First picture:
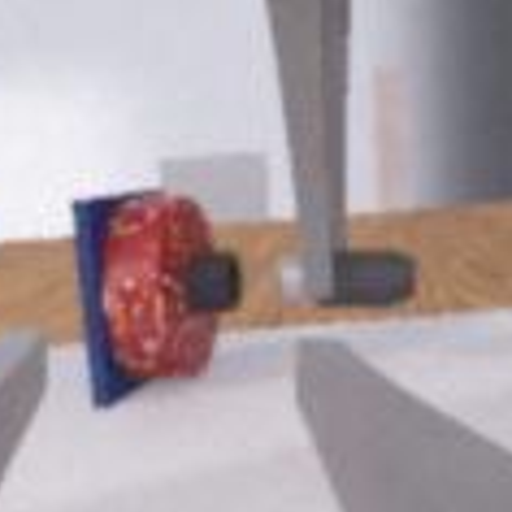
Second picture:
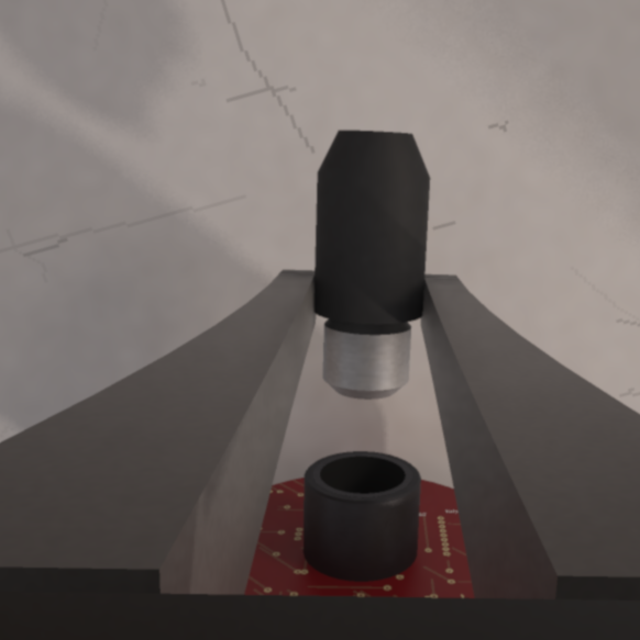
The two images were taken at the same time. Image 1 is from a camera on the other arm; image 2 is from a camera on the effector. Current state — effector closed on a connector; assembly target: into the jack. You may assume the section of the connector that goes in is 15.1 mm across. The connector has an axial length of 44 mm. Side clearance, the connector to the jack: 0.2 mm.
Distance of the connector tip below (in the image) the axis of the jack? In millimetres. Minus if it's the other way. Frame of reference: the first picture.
0.0
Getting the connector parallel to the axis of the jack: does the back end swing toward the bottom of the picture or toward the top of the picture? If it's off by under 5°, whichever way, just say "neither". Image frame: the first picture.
neither
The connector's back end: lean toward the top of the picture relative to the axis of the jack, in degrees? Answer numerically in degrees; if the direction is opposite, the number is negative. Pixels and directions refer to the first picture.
-2
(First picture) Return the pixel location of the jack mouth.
(234, 281)
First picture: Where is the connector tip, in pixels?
(280, 279)
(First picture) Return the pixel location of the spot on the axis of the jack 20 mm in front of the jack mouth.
(291, 278)
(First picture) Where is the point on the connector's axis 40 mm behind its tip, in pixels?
(400, 278)
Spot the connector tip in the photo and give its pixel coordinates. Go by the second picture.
(365, 389)
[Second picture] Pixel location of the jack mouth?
(362, 474)
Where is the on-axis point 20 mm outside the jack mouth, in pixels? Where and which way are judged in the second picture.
(366, 368)
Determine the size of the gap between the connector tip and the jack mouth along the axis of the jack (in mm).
16.1 mm
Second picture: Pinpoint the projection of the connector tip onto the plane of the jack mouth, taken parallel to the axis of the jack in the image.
(362, 474)
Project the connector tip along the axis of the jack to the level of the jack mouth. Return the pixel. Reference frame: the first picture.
(234, 281)
